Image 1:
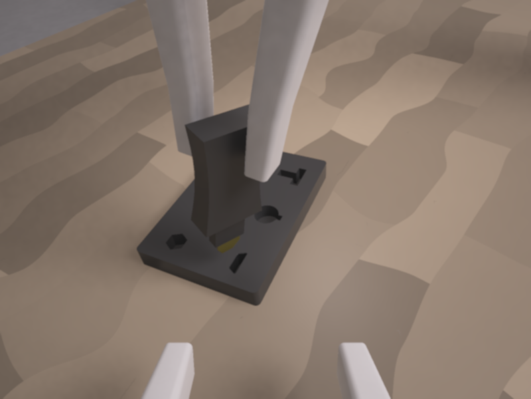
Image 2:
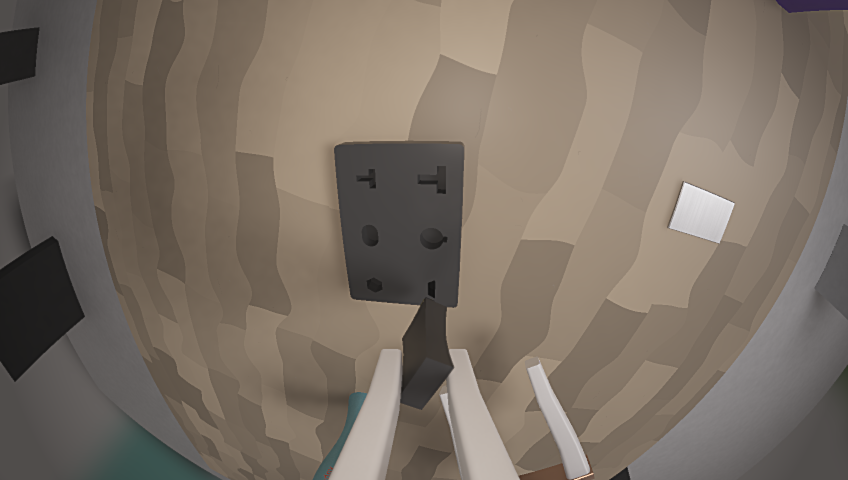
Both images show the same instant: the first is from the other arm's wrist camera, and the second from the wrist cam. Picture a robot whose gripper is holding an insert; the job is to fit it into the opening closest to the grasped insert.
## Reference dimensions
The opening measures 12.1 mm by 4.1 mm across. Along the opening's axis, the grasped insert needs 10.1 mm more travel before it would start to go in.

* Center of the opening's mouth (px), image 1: (237, 261)
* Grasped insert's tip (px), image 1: (226, 249)
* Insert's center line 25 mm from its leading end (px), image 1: (227, 208)
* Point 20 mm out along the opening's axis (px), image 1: (231, 233)
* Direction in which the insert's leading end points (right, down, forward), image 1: [-0.08, 0.73, 0.67]
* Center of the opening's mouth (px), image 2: (431, 289)
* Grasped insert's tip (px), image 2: (423, 301)
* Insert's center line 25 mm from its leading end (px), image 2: (423, 327)
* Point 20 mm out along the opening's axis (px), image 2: (426, 310)
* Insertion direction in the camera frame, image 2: [0.13, -0.42, 0.90]
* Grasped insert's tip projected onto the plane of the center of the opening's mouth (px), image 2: (426, 291)
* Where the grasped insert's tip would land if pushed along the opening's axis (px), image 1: (229, 263)

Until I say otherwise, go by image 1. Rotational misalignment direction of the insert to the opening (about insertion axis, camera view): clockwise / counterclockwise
clockwise

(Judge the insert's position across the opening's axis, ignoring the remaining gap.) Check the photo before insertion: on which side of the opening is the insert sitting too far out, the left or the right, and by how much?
The left, 3.4 mm

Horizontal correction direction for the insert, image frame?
right

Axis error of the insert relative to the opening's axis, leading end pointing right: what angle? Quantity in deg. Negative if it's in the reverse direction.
-10

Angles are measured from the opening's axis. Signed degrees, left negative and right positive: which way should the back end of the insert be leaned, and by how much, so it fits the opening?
-10°
